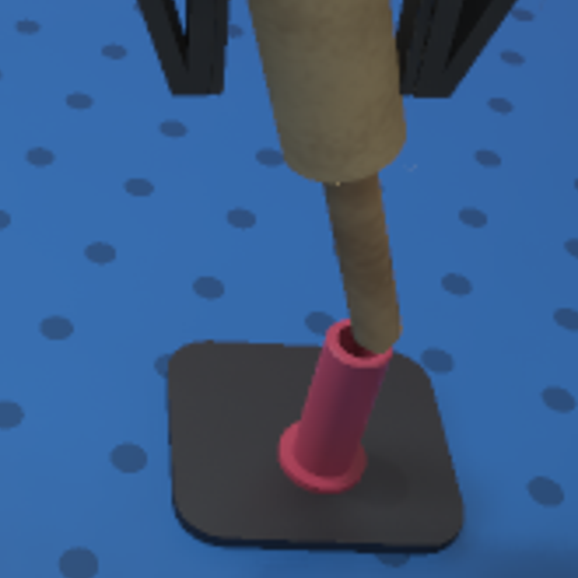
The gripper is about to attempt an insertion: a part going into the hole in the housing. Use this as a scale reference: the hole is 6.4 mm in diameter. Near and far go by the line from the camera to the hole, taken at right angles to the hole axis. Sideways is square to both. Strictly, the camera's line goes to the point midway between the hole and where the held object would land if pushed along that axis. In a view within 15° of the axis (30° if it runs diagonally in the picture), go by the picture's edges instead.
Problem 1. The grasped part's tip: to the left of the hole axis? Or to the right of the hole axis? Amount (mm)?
2.8 mm right
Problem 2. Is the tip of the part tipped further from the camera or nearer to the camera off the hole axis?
further
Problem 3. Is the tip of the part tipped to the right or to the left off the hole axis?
right
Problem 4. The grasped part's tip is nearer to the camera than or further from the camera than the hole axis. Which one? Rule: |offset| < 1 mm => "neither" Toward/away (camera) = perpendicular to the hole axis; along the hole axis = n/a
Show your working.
Tip at (380, 348), hole at (360, 341)
Gap along the axis ≈ 9.3 mm
Pushed straight in, it lands at (363, 396)
Its miss has a component of 50.8 px nearer to the camera
Scale that way ≈ 5.28 px/mm
Offset = 50.8 / 5.28 = 9.6 mm
Answer: nearer
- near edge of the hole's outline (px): (354, 356)
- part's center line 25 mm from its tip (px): (355, 209)
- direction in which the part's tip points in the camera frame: [0.26, 0.64, 0.72]
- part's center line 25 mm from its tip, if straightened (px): (434, 196)
